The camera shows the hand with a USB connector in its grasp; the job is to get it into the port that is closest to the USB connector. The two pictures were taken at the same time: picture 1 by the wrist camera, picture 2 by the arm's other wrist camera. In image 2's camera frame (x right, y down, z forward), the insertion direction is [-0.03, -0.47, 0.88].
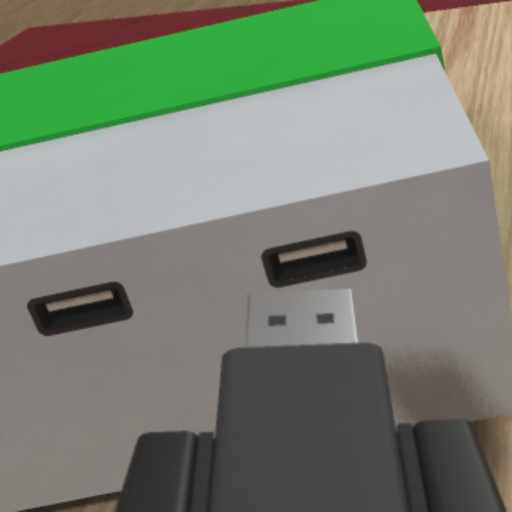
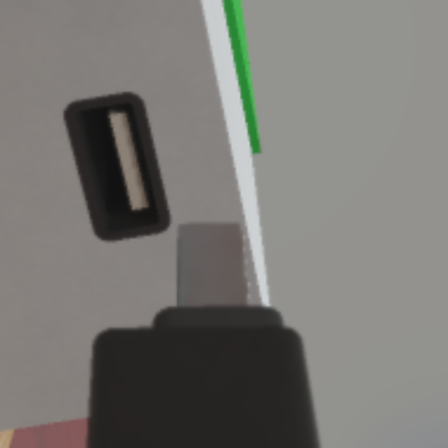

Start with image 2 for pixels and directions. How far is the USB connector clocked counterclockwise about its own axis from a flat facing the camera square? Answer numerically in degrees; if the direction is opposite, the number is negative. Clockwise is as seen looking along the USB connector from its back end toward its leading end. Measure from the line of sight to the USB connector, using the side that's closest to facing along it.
-4
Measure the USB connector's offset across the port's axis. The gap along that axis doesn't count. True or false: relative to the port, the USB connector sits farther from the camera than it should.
False
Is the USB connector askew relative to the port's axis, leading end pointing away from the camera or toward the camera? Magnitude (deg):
1° away
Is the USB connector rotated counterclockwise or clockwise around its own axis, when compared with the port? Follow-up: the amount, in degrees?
11° clockwise
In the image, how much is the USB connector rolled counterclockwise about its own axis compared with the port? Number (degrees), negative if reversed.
-11
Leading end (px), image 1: x=300, y=305
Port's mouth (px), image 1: x=314, y=259
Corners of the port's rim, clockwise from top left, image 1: x=267, y=254, x=353, y=236, x=360, y=264, x=275, y=282
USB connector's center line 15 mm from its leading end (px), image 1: x=304, y=393
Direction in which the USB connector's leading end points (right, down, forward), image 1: [-0.03, -0.46, 0.89]
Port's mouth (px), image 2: x=118, y=168
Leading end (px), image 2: x=208, y=291
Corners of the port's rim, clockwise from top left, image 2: x=74, y=111, x=132, y=101, x=160, y=223, x=105, y=232
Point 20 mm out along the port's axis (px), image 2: x=113, y=318
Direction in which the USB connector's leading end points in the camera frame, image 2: [-0.03, -0.46, 0.89]
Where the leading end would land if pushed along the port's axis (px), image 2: x=199, y=144
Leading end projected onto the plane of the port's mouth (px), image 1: x=295, y=218
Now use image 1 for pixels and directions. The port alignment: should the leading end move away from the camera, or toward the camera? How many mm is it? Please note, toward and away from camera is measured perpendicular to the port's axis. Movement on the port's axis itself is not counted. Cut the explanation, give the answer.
6.8 mm away
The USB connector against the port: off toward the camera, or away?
toward the camera
